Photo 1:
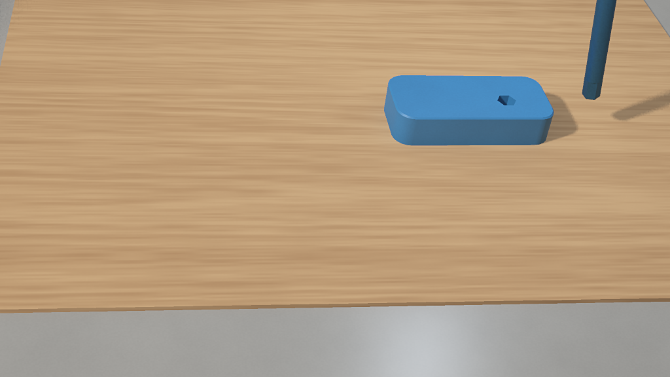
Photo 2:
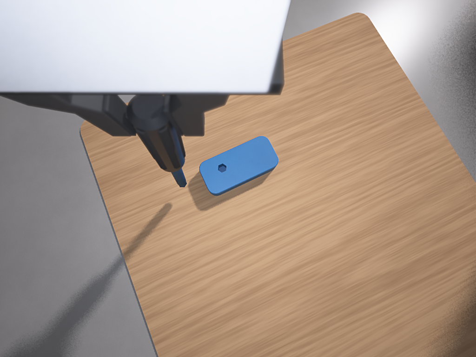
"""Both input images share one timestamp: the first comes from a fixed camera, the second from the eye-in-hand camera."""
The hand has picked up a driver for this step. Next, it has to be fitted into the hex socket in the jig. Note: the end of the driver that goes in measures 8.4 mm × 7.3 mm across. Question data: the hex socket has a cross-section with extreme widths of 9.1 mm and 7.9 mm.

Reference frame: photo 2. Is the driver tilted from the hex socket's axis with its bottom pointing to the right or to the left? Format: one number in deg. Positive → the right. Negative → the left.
-7

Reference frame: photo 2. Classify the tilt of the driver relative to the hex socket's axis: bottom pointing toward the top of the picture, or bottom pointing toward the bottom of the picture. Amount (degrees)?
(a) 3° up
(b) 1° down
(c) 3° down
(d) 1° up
c

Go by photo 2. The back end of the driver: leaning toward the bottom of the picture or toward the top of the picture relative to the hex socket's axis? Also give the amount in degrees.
3° up

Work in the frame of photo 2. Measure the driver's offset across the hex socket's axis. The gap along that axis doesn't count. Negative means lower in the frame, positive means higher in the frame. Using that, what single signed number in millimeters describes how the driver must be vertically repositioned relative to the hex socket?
+16.0 mm

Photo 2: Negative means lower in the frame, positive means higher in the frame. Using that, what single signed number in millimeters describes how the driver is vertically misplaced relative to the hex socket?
-16.0 mm

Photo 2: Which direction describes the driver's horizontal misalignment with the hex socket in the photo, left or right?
Left

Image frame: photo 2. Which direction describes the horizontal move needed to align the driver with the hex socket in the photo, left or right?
Right

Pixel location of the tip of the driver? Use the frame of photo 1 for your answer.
[590, 95]

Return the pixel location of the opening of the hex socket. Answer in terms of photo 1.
[506, 100]

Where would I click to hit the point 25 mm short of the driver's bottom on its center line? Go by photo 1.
[598, 50]

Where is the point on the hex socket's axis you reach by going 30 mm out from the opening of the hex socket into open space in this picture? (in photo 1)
[520, 45]

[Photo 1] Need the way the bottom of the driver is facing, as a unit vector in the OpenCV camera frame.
[0.03, 0.76, 0.65]

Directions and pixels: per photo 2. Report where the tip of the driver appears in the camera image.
[182, 183]

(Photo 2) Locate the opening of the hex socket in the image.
[222, 168]

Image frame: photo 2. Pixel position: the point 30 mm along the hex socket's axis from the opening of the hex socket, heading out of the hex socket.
[220, 159]

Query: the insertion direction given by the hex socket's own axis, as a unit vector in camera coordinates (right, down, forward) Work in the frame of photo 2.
[-0.01, 0.19, 0.98]

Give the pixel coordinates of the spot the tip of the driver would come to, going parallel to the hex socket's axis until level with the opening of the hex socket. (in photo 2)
[183, 184]

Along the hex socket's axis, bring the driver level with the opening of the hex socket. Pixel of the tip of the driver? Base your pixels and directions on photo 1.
[588, 102]

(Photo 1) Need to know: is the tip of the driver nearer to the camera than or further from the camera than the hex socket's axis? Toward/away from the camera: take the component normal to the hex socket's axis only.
further

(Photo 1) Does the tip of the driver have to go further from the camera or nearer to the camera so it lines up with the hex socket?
nearer

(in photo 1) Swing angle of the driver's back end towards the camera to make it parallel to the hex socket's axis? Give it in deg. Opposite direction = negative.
-3

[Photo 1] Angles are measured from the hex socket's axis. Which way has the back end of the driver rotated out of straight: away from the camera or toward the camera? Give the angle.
Toward the camera, 3°
